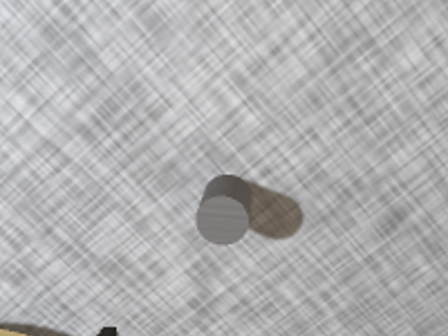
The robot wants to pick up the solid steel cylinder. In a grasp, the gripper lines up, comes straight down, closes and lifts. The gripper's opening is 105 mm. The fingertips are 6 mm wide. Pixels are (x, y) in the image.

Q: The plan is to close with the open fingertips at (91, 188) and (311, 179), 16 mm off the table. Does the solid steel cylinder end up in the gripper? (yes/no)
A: no
